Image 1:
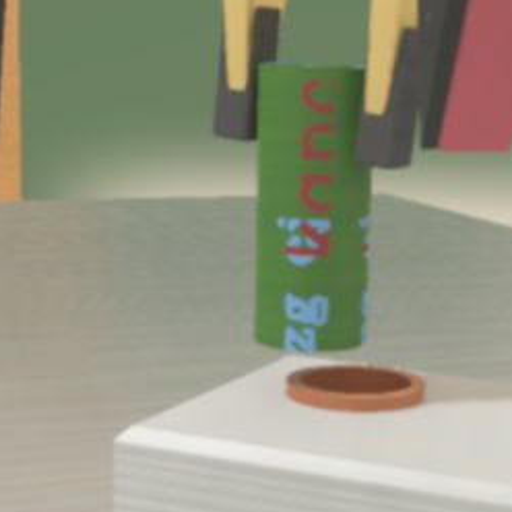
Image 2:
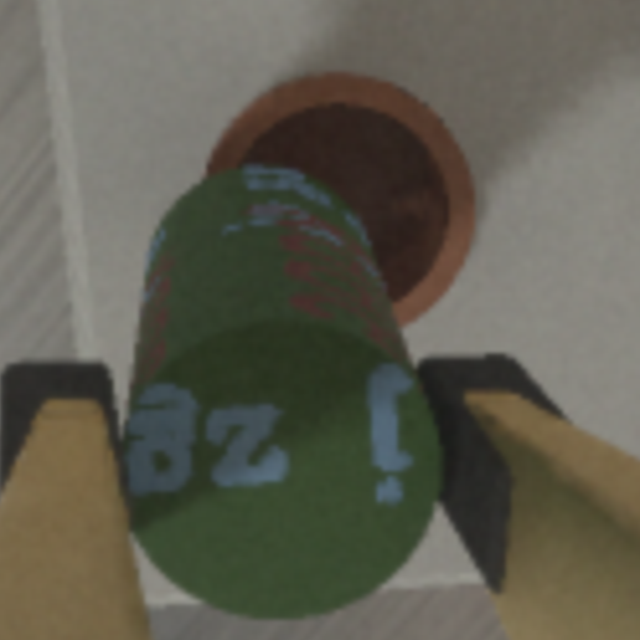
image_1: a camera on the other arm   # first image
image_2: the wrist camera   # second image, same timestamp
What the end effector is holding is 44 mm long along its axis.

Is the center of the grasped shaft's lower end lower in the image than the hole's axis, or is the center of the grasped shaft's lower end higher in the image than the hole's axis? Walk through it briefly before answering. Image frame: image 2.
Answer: Tip at x=259, y=277, hole at x=338, y=212
Gap along the axis ≈ 6.6 mm
Pushed straight in, it lands at x=257, y=256
Its miss has a component of 46.7 px toward the bottom of the picture
Scale that way ≈ 11.62 px/mm
Offset = 46.7 / 11.62 = 4.0 mm
Final answer: Lower
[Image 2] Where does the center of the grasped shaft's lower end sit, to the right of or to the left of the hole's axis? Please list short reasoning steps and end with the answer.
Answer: Tip at x=259, y=277, hole at x=338, y=212
Gap along the axis ≈ 6.6 mm
Pushed straight in, it lands at x=257, y=256
Its miss has a component of 79.1 px to the left
Scale that way ≈ 12.0 px/mm
Offset = 79.1 / 12.0 = 6.6 mm
Final answer: Left
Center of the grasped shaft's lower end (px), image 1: x=309, y=340
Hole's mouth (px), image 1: x=355, y=380
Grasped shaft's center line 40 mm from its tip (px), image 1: x=316, y=91
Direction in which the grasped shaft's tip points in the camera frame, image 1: [-0.03, 0.98, 0.21]
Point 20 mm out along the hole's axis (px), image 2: x=358, y=273
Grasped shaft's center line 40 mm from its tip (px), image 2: x=278, y=450
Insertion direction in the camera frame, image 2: [0.09, -0.34, 0.94]
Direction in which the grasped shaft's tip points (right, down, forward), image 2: [0.09, -0.34, 0.94]
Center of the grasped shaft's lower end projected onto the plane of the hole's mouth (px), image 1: x=308, y=379
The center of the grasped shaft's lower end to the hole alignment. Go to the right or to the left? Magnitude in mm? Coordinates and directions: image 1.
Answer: Right, 7.7 mm
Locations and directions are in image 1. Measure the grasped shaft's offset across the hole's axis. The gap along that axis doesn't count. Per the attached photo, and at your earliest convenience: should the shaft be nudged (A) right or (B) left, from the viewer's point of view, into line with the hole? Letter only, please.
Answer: A
